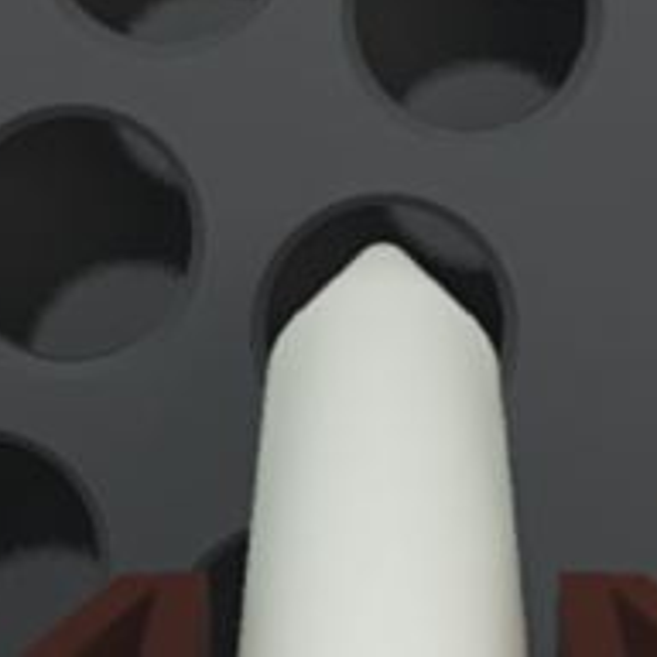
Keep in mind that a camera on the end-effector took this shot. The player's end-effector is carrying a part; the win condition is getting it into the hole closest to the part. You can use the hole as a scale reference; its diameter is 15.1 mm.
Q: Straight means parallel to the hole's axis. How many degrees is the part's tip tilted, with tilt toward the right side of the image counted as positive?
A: 2°

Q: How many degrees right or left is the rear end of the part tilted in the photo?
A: 2° left.

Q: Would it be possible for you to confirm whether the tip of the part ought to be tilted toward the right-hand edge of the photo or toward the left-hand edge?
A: It ought to be tilted toward the left-hand edge.

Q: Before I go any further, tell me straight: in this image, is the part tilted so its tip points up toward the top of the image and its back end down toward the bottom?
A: Yes

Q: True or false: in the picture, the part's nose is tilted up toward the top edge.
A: True

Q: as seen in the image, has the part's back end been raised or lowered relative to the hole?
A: it's been lowered.

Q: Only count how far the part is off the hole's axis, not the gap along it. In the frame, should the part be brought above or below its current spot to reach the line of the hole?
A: Below

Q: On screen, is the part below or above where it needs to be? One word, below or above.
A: above
